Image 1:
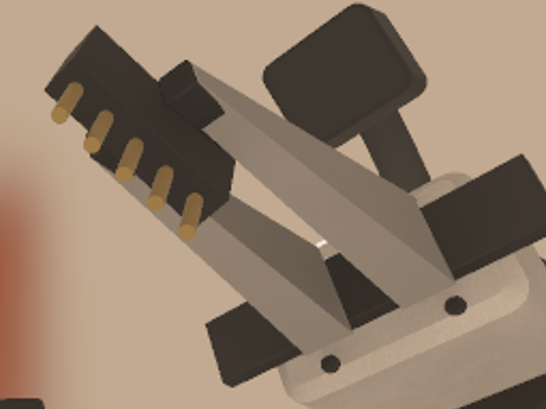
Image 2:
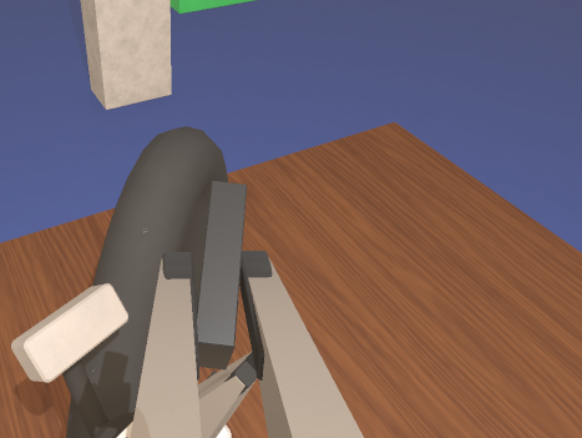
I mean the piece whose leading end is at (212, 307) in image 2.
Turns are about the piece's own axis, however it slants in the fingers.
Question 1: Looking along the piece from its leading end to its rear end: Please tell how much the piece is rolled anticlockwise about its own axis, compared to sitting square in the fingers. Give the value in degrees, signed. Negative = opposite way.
+8

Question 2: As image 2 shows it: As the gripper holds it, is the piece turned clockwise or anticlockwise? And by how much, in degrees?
Clockwise, 8°
